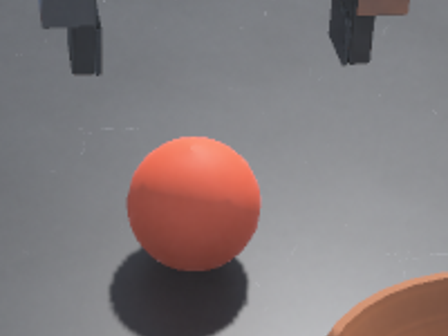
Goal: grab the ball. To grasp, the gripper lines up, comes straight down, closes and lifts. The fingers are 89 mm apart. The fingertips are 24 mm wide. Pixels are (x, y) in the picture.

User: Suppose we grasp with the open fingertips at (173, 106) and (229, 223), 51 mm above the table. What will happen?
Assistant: It slips out of the fingers as they lift.
